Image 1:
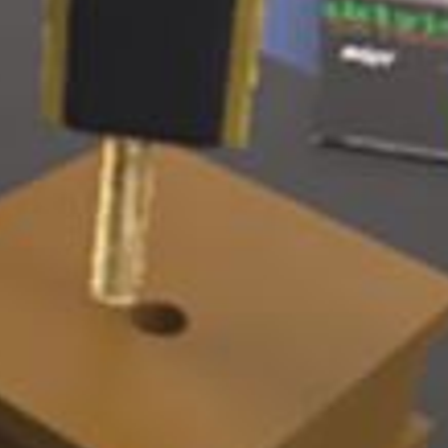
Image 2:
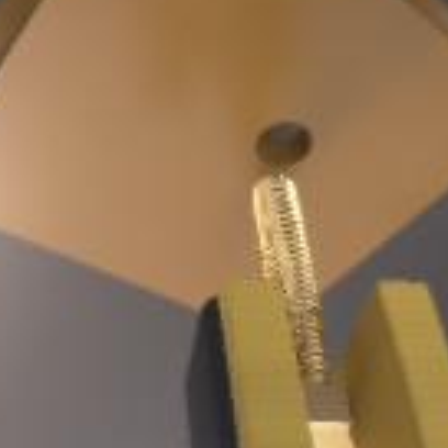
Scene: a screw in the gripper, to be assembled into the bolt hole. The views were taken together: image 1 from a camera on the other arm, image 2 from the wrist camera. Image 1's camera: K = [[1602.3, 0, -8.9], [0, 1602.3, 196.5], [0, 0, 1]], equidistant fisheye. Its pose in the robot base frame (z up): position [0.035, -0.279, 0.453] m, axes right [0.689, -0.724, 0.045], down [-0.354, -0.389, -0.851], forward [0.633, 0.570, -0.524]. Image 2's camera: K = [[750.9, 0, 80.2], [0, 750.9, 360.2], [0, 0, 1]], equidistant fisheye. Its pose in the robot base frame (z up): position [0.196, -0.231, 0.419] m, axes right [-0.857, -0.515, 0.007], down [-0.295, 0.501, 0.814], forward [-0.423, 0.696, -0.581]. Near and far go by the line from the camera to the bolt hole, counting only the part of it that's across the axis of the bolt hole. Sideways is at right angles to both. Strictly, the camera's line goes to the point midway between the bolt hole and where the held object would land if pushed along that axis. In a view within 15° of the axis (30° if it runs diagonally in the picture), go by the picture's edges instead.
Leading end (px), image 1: (115, 293)
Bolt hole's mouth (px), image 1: (159, 318)
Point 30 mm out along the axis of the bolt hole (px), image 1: (189, 68)
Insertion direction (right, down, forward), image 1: [-0.05, 0.85, 0.52]
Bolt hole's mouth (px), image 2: (284, 144)
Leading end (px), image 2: (273, 189)
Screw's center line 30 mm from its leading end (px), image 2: (309, 418)
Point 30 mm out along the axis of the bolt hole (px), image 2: (347, 367)
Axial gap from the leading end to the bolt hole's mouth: 0.2 cm
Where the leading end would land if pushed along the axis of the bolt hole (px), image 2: (270, 178)
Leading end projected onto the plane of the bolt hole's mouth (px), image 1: (113, 307)
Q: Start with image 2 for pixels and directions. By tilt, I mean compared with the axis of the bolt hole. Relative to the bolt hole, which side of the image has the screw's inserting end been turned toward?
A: Right
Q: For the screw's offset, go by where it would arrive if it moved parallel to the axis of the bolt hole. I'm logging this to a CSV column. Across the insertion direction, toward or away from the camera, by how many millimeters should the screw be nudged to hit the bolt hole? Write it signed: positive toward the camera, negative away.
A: 4
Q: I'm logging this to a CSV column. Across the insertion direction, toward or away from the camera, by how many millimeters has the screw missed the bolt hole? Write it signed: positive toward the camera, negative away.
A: -4
